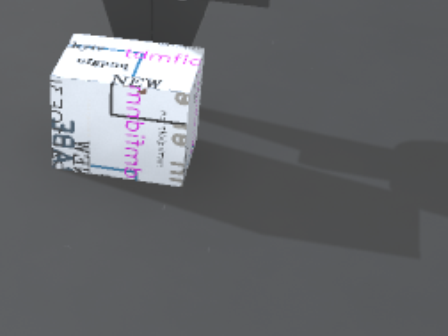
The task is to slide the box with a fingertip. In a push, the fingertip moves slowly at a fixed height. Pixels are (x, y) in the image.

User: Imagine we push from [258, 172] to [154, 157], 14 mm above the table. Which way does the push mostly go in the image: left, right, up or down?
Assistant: left

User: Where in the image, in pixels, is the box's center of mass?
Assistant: [127, 108]

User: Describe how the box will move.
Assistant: It slides, and turns clockwise by about 30° (seen from above).
